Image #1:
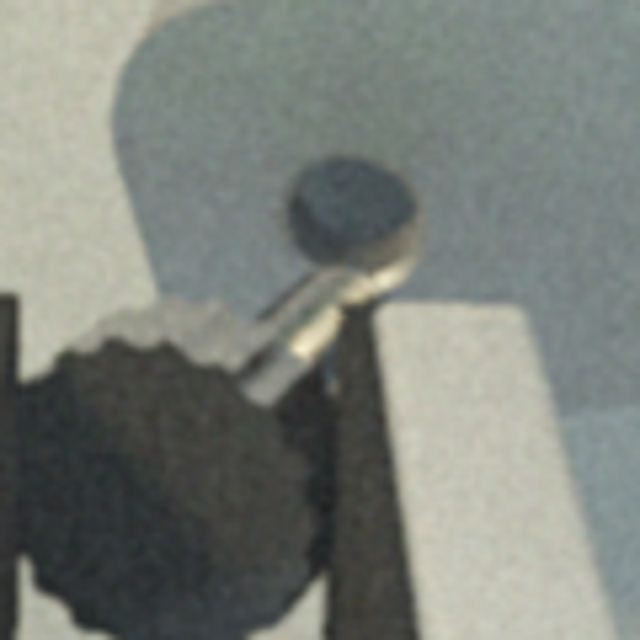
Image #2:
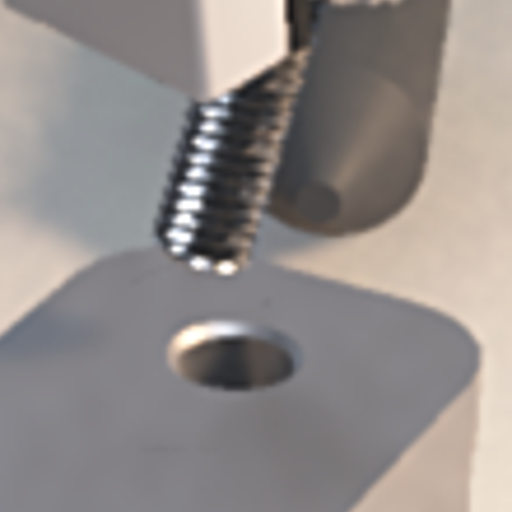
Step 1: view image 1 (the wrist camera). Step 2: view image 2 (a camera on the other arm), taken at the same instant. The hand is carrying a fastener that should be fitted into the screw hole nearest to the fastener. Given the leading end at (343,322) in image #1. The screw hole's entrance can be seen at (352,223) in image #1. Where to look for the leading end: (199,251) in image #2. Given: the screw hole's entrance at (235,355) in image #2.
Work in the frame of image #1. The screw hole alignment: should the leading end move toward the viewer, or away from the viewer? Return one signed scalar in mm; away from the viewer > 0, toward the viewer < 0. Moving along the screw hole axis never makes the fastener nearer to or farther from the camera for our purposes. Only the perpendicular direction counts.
-3.5

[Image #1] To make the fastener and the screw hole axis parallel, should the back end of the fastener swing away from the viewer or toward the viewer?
away

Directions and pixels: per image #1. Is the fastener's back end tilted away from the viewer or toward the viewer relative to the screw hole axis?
toward
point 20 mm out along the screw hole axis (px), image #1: (318,356)
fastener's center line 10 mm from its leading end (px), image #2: (234,131)
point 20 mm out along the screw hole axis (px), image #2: (241,119)
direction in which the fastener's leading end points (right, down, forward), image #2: [-0.26, 0.90, 0.35]
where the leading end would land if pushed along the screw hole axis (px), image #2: (198,340)
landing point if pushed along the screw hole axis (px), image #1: (355,272)

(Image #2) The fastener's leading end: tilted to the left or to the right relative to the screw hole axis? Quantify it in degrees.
14° left

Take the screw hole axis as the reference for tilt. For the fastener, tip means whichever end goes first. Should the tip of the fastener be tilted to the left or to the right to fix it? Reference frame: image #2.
The tip should be tilted to the right.

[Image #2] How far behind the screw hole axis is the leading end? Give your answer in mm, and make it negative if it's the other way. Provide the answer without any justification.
2.2
